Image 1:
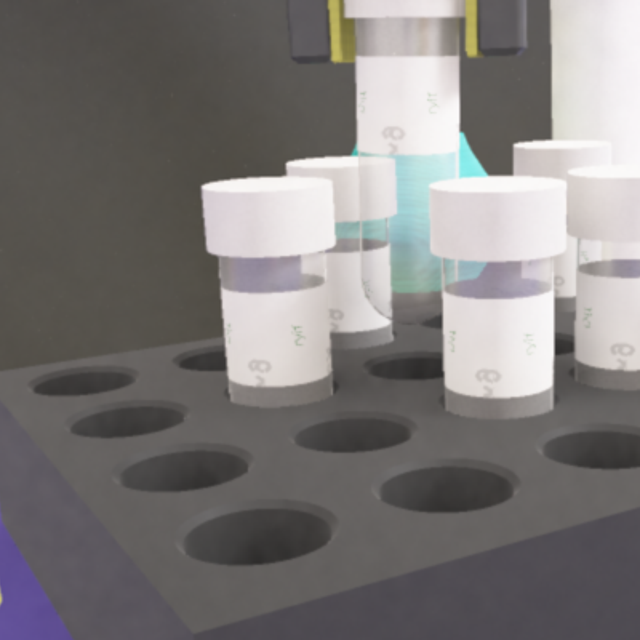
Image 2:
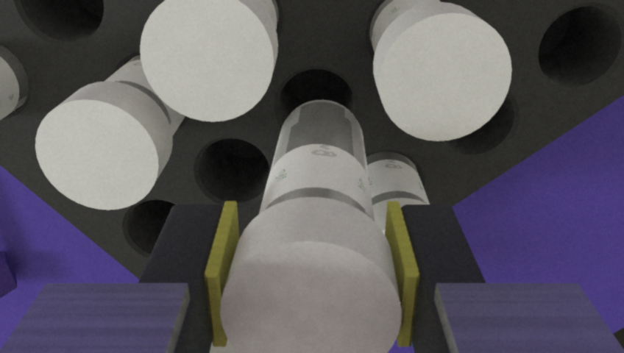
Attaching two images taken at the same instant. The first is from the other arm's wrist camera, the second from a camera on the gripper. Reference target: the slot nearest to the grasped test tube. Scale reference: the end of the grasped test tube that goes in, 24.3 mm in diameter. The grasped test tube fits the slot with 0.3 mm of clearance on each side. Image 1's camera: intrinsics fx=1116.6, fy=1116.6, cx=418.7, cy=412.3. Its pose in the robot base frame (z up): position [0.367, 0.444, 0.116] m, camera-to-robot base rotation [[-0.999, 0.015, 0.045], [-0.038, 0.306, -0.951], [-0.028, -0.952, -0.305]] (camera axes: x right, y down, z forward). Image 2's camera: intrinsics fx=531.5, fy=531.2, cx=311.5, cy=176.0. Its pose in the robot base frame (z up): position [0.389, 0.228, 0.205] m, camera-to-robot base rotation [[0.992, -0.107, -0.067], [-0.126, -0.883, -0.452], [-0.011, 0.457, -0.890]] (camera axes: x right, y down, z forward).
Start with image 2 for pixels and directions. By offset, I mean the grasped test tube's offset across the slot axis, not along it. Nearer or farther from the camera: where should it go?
nearer

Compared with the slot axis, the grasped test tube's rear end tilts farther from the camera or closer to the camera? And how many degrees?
closer, 1 deg

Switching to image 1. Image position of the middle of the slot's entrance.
(416, 365)

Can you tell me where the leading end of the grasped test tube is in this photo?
(409, 322)

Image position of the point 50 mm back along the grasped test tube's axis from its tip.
(408, 119)

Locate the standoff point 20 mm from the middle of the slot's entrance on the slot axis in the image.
(413, 287)

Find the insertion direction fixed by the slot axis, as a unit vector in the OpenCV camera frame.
[0.03, 0.95, 0.30]

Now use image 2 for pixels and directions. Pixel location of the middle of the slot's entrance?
(316, 107)

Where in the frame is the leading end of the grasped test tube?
(322, 127)

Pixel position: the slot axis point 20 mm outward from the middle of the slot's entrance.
(316, 131)

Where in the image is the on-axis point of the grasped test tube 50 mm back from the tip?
(317, 206)

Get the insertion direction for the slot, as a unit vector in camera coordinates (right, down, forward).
[0.01, -0.46, 0.89]

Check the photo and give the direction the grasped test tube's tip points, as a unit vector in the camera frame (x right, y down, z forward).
[0.04, -0.43, 0.90]

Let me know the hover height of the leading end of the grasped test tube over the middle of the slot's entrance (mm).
10.6 mm

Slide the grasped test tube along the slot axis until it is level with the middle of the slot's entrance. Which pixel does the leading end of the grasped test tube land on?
(322, 115)

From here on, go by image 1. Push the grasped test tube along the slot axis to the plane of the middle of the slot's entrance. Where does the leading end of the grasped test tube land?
(410, 362)
